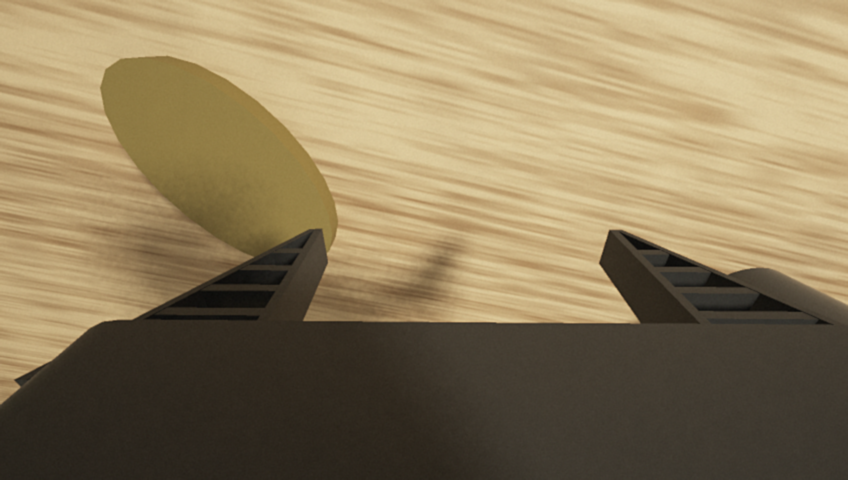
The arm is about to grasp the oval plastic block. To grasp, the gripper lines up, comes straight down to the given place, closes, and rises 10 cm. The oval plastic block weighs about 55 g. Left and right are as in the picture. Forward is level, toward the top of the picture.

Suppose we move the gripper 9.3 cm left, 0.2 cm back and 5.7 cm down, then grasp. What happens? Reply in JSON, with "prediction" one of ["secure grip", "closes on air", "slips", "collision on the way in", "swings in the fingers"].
{"prediction": "secure grip"}

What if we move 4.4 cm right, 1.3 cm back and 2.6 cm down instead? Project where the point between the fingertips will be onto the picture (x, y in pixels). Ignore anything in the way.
[570, 240]

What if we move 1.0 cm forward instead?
[465, 217]

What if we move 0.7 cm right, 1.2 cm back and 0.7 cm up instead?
[487, 290]

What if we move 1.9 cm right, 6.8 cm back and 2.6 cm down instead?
[492, 340]

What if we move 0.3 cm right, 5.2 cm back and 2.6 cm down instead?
[459, 314]

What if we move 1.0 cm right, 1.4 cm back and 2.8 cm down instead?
[480, 240]
